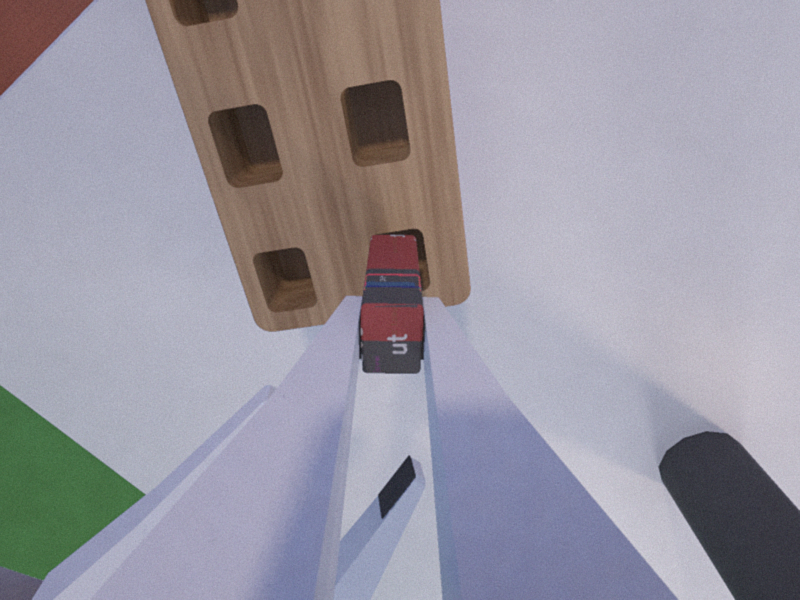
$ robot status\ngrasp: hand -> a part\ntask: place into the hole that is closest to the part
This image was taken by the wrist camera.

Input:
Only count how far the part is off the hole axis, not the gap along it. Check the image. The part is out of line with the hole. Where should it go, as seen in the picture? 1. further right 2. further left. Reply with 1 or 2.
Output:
1
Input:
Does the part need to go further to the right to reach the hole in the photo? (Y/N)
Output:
Y
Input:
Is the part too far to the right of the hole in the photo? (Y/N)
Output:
N
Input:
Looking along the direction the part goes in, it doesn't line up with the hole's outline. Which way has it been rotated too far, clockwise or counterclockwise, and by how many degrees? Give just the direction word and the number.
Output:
clockwise 10
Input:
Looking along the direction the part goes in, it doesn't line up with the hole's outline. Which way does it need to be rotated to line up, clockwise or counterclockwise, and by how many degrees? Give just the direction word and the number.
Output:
counterclockwise 10
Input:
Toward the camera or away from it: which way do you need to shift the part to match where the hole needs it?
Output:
Away
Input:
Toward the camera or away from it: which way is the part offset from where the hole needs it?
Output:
Toward
